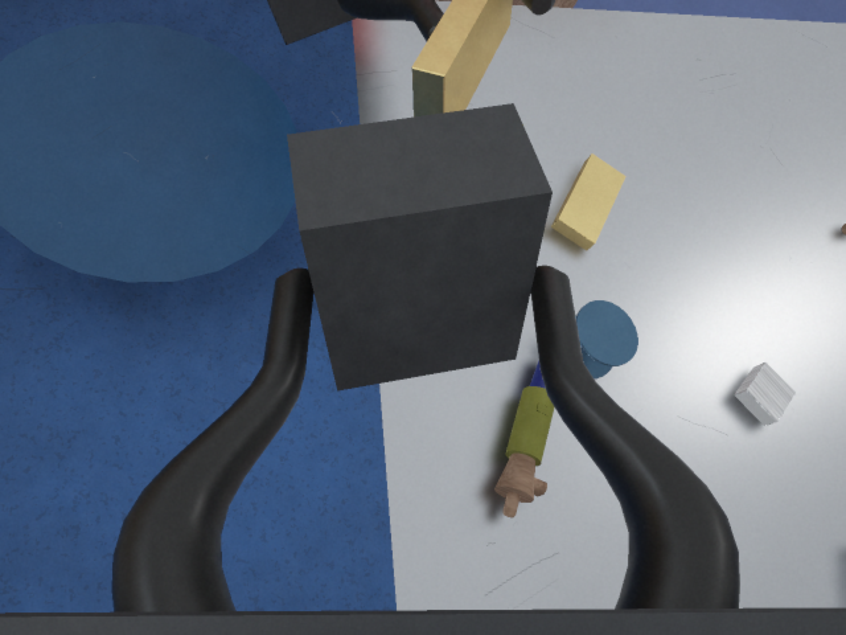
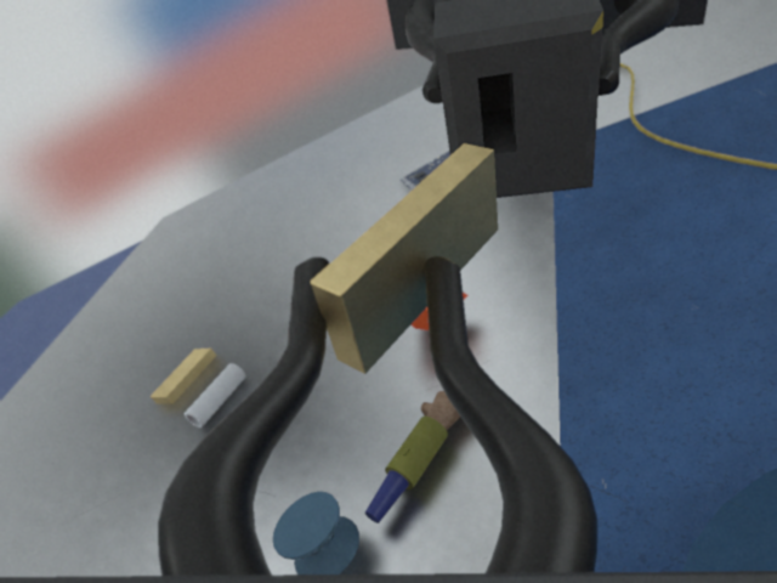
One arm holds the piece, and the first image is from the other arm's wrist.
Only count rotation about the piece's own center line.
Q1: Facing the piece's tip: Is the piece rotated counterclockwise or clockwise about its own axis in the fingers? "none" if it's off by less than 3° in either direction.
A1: Clockwise
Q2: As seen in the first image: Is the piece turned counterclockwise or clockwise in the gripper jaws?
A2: Clockwise
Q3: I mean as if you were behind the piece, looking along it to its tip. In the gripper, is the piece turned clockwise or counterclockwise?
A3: Counterclockwise
